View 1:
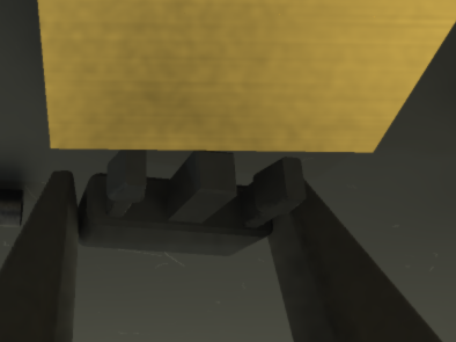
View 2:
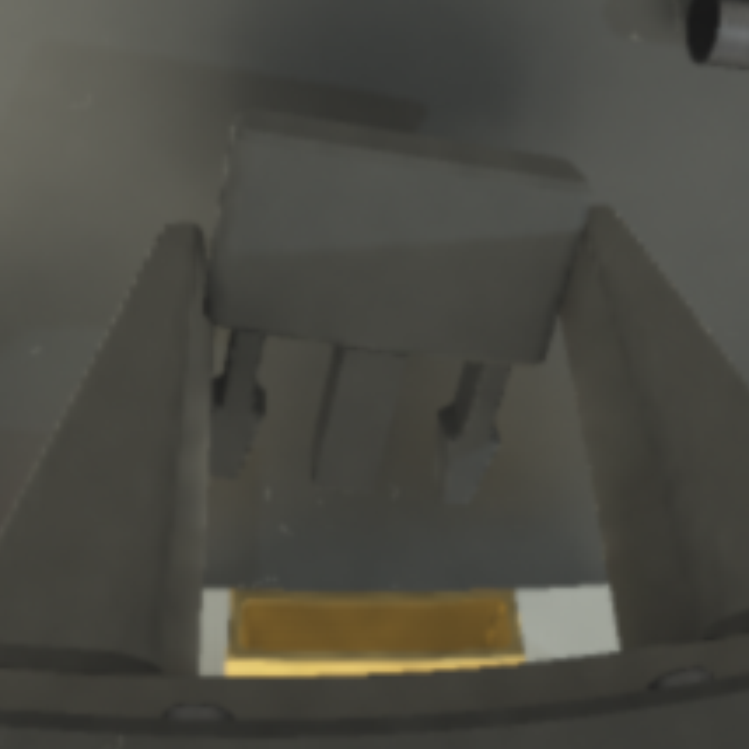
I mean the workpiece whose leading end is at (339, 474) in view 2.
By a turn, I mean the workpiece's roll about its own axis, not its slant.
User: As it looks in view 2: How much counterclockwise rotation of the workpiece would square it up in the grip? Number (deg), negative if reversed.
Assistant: -3

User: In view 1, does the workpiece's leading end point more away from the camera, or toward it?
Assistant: Toward

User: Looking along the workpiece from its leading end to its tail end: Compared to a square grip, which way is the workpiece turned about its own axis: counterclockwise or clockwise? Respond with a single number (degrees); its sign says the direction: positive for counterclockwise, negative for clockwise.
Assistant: -3
